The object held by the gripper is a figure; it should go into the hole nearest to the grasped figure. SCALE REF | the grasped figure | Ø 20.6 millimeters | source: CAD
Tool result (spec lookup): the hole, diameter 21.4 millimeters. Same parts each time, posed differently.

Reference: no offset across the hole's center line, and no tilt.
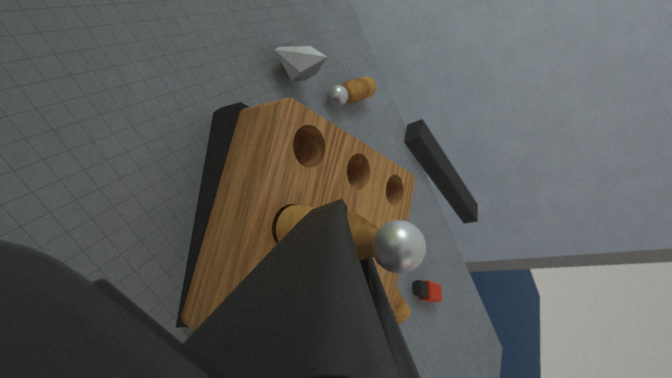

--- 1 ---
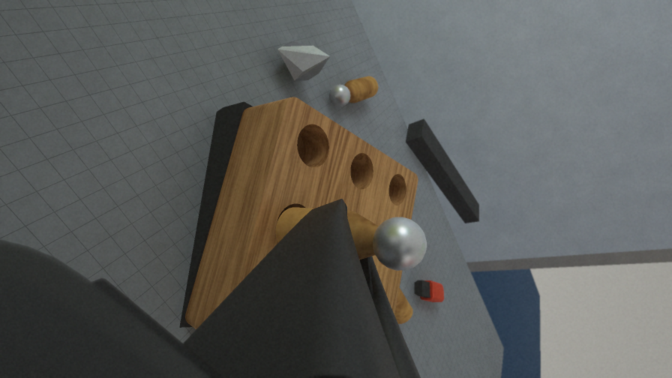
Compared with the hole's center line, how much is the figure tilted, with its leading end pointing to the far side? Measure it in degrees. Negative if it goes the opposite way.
0
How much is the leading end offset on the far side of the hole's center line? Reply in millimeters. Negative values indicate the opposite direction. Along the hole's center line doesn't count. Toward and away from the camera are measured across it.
-1.1
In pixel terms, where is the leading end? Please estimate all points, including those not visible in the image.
(293, 229)
